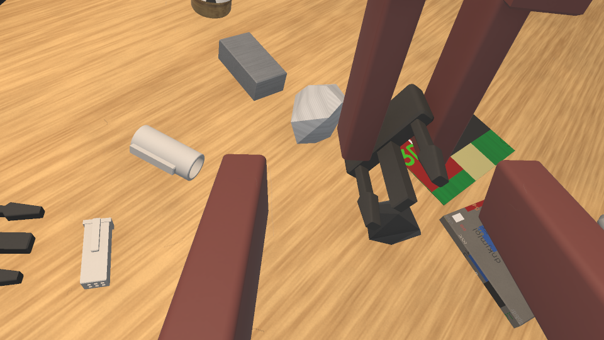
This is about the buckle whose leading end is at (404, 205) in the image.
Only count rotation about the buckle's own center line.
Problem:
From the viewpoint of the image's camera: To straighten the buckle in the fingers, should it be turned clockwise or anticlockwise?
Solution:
anticlockwise
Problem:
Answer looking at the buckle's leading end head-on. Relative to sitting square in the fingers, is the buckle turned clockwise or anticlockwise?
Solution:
clockwise
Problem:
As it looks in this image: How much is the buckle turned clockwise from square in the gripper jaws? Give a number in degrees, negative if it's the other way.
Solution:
31
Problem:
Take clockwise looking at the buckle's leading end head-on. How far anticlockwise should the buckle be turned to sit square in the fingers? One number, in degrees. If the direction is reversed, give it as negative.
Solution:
31
